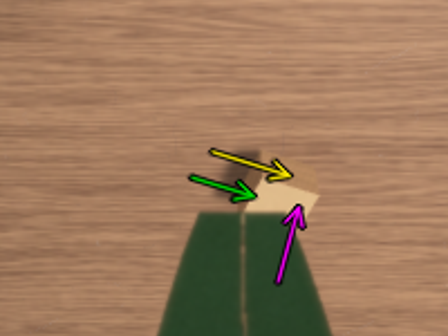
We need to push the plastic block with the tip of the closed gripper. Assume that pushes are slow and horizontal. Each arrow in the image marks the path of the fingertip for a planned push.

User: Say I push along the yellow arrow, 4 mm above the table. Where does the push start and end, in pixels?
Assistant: From (212, 151) to (289, 175)

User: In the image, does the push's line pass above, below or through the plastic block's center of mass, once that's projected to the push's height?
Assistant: Above it

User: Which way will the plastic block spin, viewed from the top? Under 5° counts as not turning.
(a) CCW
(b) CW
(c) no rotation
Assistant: b
